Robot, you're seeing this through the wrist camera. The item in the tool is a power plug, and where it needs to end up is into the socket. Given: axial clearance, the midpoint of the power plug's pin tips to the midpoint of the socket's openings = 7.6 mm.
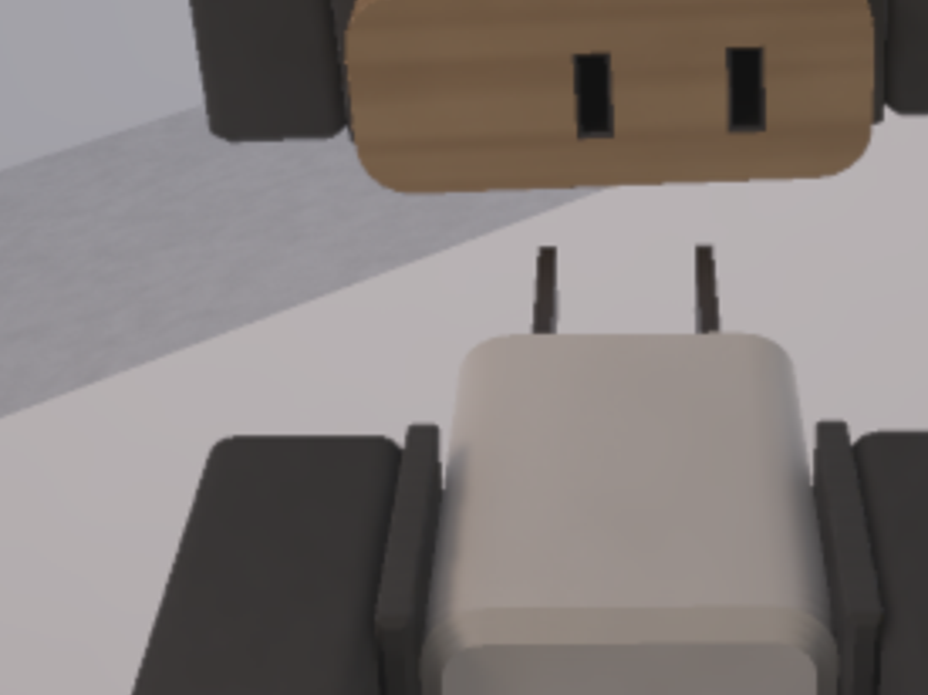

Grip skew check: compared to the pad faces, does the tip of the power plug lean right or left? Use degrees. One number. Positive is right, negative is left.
0.0
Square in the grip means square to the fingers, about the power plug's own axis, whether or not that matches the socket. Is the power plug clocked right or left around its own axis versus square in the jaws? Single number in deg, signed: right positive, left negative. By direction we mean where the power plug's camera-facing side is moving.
0.0
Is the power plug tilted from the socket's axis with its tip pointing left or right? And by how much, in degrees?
0.0°
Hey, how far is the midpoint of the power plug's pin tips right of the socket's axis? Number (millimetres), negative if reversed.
-4
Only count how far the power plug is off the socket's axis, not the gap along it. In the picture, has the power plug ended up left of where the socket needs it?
Yes
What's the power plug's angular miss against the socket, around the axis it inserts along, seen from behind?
2.0 degrees clockwise
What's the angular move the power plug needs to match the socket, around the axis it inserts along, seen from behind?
2.0 degrees counterclockwise
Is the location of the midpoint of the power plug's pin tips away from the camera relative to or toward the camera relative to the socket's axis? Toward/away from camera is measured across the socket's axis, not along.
Away
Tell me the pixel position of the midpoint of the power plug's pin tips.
(625, 276)
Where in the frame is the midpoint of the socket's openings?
(669, 93)
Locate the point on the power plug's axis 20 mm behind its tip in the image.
(627, 431)
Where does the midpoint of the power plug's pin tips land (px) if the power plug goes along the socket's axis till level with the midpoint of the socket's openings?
(625, 227)
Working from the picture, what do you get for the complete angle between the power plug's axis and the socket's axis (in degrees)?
0.0
